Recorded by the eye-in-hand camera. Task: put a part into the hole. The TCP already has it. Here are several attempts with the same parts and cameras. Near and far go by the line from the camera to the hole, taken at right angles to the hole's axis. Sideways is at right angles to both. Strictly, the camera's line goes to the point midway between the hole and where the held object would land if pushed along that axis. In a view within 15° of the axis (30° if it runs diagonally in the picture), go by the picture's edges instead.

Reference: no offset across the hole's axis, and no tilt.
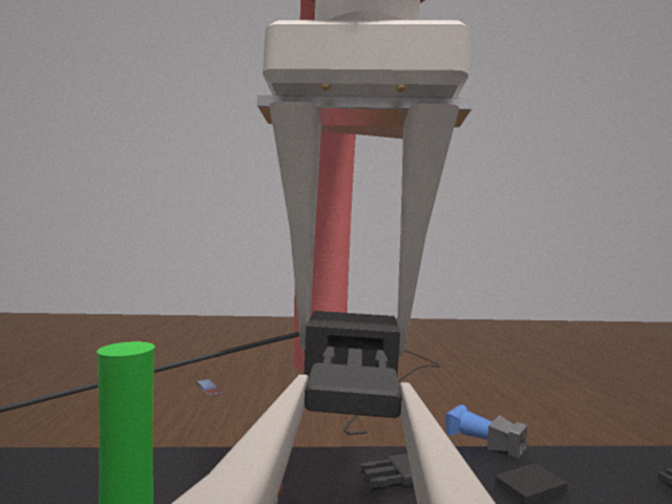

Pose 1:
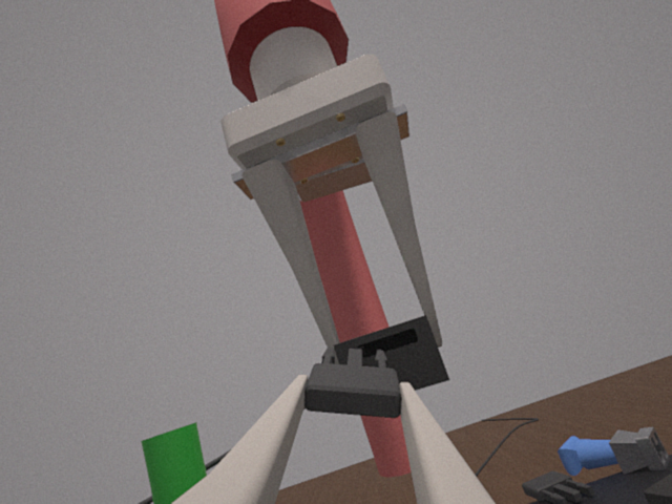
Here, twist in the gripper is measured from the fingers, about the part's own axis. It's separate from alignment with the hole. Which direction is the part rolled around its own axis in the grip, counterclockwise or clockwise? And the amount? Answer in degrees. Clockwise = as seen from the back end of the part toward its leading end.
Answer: 0°

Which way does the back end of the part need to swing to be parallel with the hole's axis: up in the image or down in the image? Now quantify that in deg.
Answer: 16° up

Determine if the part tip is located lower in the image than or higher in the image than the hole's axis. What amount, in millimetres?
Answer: 4 mm lower

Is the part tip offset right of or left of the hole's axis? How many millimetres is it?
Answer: 13 mm left

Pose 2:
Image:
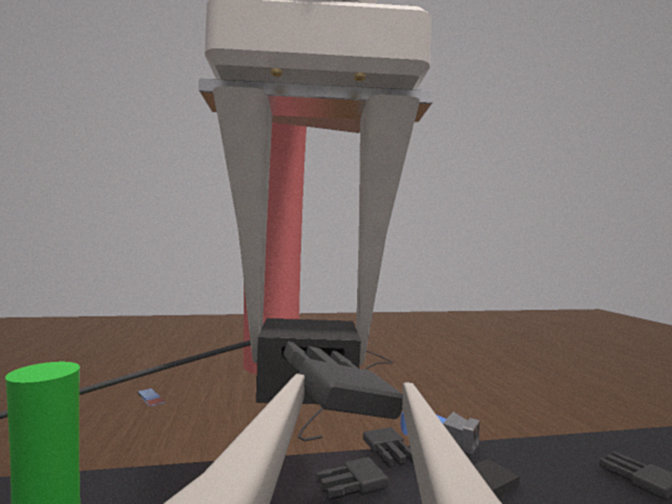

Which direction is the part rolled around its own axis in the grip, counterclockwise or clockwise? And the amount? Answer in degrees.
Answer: 17° clockwise

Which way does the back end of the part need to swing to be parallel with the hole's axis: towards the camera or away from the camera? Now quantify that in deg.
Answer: 2° towards

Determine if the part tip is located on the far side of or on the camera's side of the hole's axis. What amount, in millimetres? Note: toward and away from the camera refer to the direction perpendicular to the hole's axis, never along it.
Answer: 2 mm to the camera's side

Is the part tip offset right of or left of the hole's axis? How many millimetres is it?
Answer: 1 mm left

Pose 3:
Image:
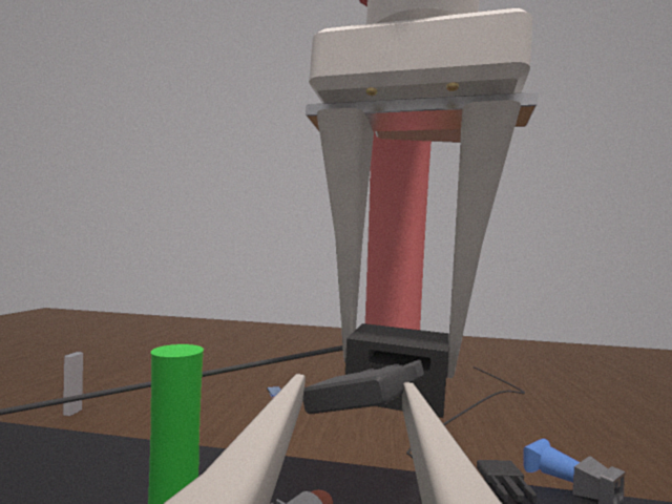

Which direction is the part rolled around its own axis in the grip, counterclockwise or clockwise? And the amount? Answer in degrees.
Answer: 18° counterclockwise

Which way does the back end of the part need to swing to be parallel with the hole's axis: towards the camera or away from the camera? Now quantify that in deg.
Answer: 1° away

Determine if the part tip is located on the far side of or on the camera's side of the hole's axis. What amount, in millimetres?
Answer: 2 mm to the far side

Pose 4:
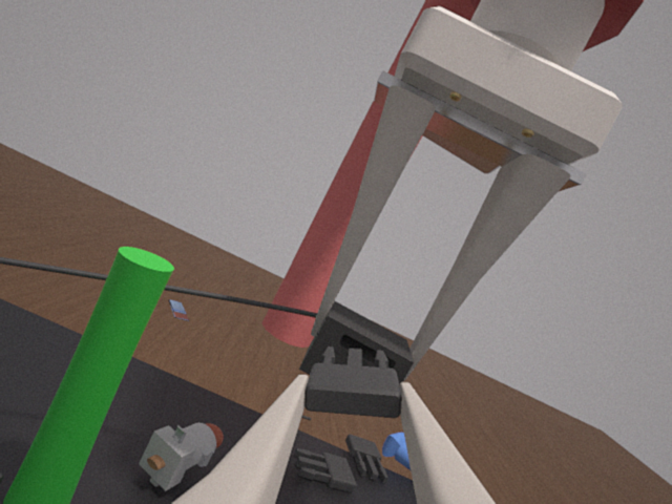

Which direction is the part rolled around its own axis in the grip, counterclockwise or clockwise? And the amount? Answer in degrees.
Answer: 0°

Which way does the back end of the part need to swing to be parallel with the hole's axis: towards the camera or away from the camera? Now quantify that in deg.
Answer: 1° away

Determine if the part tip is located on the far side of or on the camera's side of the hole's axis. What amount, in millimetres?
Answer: 3 mm to the camera's side

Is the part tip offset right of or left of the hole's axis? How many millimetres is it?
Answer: 5 mm left

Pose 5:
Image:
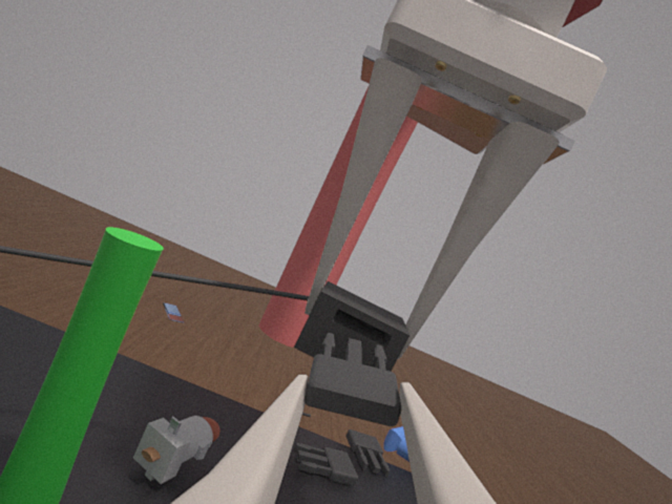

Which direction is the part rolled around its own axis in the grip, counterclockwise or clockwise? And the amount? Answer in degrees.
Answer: 11° clockwise

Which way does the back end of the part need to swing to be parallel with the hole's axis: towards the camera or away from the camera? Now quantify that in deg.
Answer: 7° towards

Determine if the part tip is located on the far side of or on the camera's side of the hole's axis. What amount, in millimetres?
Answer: 5 mm to the far side

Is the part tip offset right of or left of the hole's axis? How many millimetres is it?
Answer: 3 mm left

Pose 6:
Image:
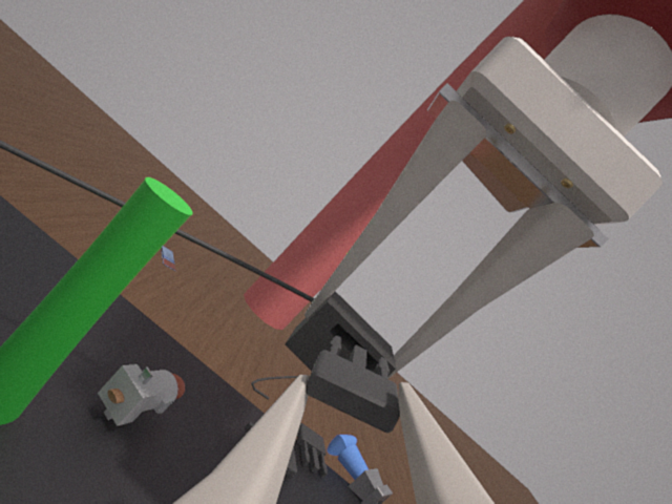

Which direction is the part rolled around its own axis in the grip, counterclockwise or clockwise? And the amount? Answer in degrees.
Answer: 21° clockwise

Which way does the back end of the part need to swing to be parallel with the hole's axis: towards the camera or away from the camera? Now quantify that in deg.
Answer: 1° towards

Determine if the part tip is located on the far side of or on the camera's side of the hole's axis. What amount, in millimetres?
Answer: 2 mm to the camera's side

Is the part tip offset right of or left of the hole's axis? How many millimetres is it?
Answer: 2 mm right
